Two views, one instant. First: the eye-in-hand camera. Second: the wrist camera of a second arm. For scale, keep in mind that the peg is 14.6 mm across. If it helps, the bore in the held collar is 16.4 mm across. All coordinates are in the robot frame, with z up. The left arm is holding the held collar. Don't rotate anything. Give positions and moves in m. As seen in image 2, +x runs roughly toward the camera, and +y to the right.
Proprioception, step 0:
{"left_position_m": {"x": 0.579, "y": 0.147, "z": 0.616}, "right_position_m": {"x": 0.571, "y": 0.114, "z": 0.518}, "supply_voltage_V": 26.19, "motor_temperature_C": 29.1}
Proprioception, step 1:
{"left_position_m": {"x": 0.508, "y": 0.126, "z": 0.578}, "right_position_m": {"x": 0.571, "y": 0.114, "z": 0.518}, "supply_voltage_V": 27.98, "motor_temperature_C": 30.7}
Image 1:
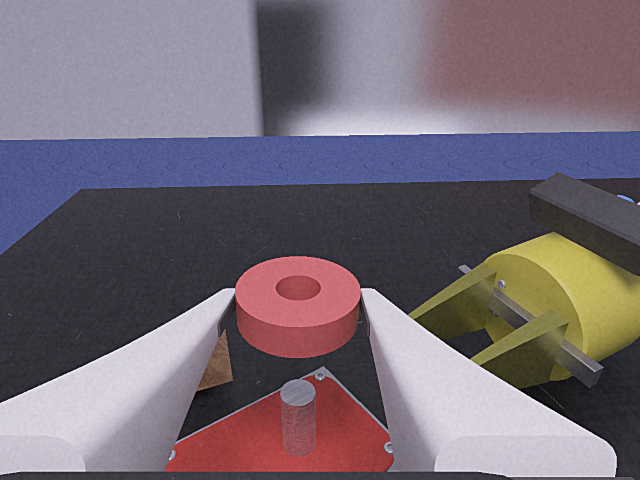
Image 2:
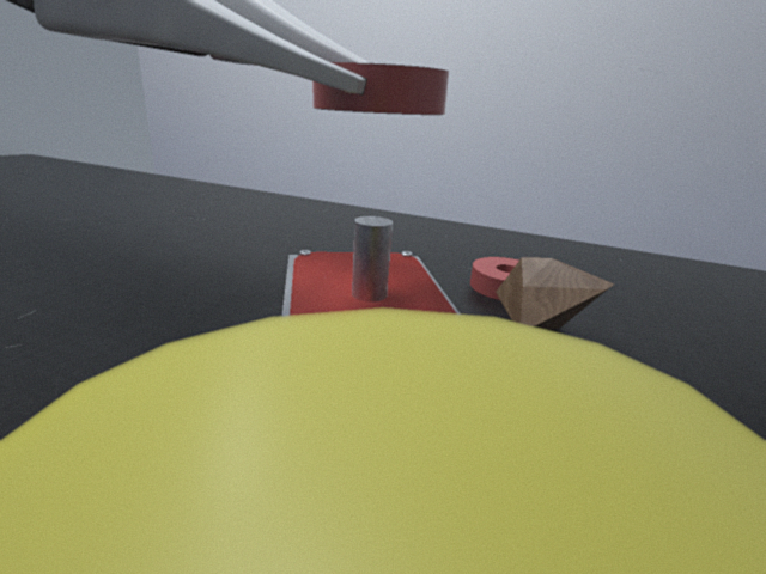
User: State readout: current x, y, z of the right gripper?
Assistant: {"x": 0.571, "y": 0.114, "z": 0.518}

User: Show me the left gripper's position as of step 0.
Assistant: {"x": 0.579, "y": 0.147, "z": 0.616}

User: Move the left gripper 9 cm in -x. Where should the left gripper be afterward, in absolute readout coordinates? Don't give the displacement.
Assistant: {"x": 0.418, "y": 0.126, "z": 0.578}
